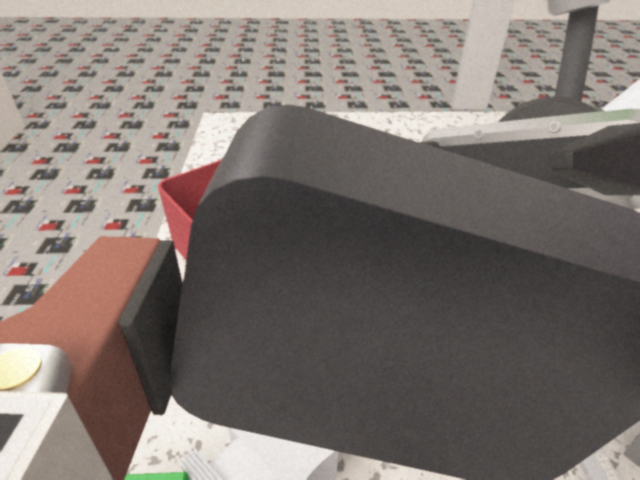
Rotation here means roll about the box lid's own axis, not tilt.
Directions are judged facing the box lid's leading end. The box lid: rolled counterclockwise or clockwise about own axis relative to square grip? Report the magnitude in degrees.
16° counterclockwise

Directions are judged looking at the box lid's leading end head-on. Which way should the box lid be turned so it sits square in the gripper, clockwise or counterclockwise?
clockwise
